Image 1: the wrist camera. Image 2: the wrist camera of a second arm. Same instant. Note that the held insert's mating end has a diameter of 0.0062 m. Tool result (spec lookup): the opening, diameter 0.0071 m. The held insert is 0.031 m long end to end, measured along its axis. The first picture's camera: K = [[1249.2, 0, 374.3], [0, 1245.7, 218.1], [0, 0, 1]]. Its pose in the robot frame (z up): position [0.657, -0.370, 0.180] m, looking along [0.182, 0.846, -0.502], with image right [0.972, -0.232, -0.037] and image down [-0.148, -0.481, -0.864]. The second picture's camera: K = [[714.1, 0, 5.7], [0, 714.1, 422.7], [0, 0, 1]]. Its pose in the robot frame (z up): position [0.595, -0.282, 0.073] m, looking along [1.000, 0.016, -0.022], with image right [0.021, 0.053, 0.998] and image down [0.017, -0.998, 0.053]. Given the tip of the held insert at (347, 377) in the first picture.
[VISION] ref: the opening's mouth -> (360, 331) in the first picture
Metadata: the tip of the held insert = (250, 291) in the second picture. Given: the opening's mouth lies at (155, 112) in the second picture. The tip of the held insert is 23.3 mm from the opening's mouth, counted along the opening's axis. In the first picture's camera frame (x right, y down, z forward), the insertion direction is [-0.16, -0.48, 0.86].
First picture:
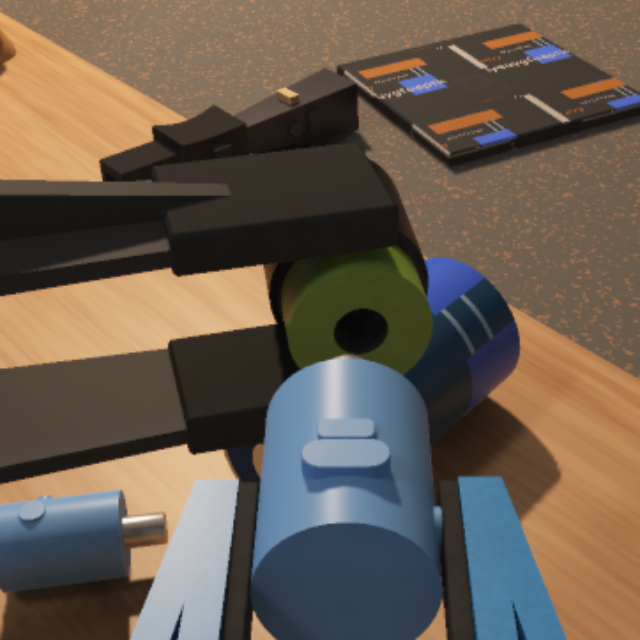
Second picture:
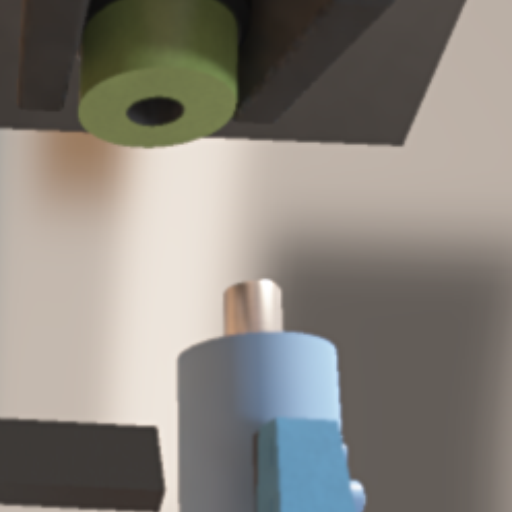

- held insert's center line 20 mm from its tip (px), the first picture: (346, 505)
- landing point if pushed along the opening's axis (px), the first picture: (320, 265)

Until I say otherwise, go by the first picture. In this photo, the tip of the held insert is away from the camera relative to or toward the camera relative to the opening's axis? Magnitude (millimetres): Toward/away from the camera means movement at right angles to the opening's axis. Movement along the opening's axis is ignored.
toward, 11 mm

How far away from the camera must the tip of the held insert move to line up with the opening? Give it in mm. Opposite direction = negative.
+11
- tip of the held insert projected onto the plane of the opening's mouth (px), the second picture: (254, 94)
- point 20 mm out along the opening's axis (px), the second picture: (150, 271)

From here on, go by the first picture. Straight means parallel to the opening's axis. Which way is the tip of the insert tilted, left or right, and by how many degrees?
Right, 8 degrees

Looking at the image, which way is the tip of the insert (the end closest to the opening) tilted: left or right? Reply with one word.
right
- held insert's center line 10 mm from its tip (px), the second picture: (254, 376)

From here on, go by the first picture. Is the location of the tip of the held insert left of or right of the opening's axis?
left

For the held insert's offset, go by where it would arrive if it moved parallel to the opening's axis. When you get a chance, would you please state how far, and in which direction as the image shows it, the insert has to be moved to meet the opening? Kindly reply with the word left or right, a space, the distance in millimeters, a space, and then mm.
right 3 mm
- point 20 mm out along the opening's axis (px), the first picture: (387, 429)

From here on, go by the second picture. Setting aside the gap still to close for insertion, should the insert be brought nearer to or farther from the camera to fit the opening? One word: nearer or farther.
farther
